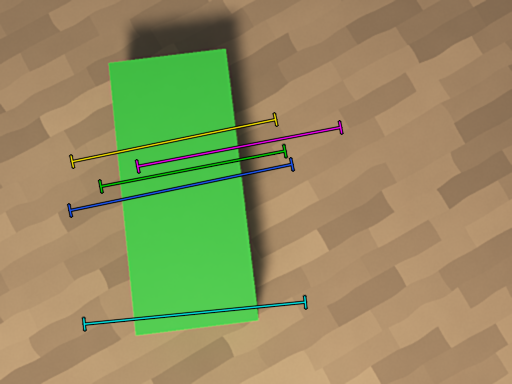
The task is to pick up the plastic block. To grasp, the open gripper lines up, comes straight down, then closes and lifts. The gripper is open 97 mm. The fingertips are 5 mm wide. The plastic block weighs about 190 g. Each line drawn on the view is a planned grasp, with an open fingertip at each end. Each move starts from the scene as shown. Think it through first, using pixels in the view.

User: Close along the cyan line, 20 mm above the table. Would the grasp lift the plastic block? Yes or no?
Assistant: Open fingertips: (84, 324) and (305, 302)
Way in: clear.
The fingers overlap it by 16 mm from their tips.
Width at the pads: 49 mm
Once gripped, the pads press on it head-on.
Weight: about 190 g
Center of mass: (186, 193), 53 mm horizontally from the middle of where it's gripped
The pads can hold that.
Answer: Yes

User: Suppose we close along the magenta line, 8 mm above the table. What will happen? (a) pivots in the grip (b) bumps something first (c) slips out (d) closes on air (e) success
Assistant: Open fingertips: (137, 166) and (340, 127)
Way in: a finger hits the plastic block at (124, 165).
Answer: b
